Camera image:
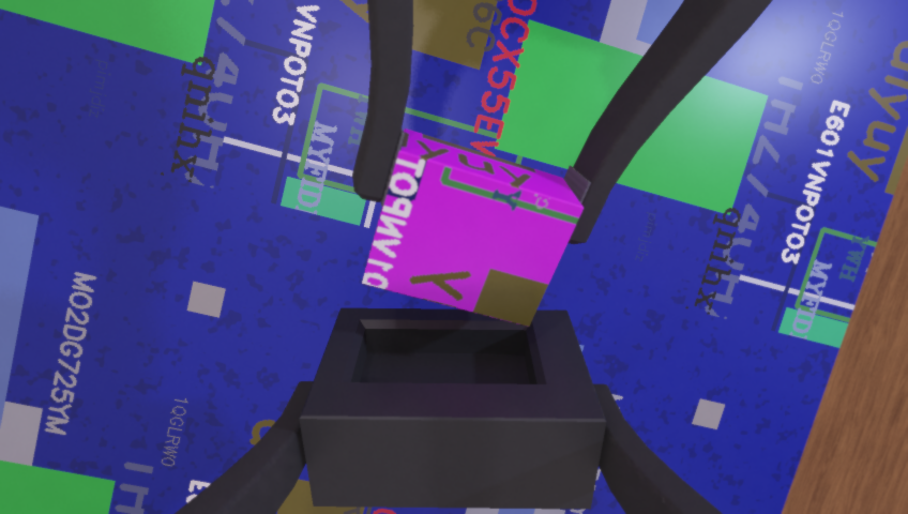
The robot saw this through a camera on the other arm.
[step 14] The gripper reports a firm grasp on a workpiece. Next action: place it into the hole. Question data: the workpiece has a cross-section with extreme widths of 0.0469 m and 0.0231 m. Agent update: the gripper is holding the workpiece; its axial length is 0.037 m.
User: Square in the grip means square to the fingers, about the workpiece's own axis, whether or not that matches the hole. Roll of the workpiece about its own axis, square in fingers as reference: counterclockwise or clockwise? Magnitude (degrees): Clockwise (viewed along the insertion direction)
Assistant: Clockwise, 11°

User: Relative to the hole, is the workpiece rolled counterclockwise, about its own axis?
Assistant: Yes

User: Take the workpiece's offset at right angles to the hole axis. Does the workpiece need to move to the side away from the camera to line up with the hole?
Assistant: No

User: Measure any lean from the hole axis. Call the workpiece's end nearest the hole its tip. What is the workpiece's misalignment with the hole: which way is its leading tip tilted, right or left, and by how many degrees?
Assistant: Left, 17 degrees

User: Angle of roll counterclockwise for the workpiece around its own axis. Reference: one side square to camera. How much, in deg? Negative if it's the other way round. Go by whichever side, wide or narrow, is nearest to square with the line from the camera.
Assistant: +11

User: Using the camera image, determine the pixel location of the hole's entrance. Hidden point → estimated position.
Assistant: (444, 349)

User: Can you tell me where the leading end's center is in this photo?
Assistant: (446, 285)

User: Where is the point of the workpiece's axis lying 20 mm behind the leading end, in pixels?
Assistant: (468, 223)

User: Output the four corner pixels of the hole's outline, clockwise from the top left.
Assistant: (365, 323), (526, 324), (537, 379), (349, 377)

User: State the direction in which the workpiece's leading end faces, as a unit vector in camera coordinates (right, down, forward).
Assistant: [-0.31, 0.86, 0.42]

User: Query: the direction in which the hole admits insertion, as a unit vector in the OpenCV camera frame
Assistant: [-0.01, 0.90, 0.44]

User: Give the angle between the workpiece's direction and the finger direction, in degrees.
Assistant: 0°

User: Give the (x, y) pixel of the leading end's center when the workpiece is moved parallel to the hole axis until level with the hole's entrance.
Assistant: (446, 331)

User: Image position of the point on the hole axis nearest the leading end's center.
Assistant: (444, 301)
